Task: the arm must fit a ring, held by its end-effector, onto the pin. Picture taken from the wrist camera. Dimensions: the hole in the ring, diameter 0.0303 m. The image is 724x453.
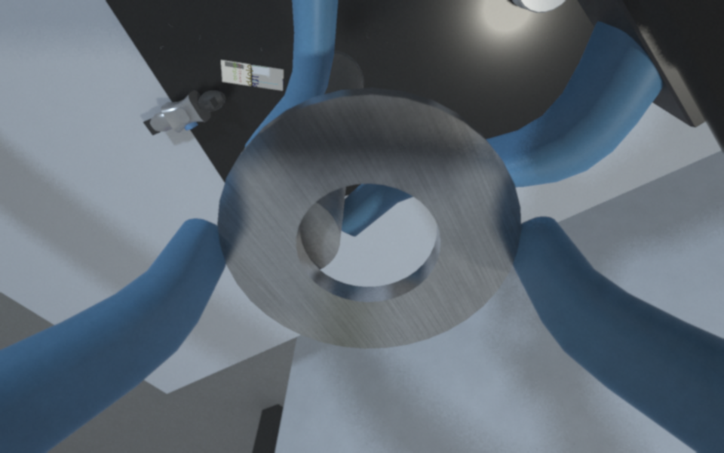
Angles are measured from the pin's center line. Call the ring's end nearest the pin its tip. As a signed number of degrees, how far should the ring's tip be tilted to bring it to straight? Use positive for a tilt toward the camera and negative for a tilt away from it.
+2.5°

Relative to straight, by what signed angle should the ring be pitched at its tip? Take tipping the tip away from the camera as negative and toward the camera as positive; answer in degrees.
+2.5°

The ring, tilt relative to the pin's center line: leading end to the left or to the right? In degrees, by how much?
0.5 degrees right

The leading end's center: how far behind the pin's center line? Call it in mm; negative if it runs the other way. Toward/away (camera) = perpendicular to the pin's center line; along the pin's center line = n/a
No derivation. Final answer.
-5

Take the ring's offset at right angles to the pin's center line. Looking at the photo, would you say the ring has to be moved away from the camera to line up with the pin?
Yes
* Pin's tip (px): [289, 237]
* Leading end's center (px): [368, 234]
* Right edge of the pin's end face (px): [339, 244]
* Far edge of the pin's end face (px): [287, 274]
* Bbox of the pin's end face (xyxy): [239, 193, 340, 275]
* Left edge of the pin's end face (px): [239, 230]
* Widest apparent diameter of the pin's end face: 102 px
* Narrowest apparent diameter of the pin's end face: 79 px
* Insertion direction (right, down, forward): [0.02, -0.59, 0.81]
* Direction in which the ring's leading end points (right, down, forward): [0.02, -0.55, 0.83]
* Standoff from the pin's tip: 2 mm
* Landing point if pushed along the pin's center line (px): [368, 230]
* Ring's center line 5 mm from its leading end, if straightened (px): [367, 248]
